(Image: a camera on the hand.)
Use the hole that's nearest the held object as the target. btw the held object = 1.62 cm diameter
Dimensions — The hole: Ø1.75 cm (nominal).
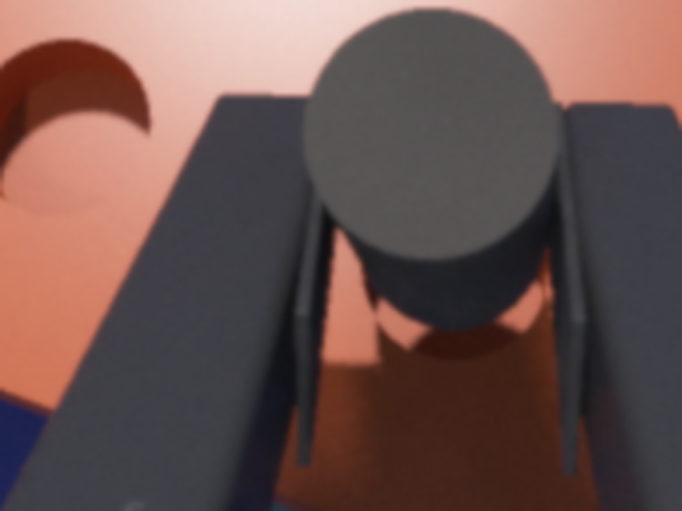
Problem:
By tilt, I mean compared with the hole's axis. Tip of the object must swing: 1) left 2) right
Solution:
1

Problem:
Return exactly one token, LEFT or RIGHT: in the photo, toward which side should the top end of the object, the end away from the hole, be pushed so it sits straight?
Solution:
RIGHT

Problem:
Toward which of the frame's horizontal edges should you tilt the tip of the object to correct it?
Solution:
Toward the bottom edge
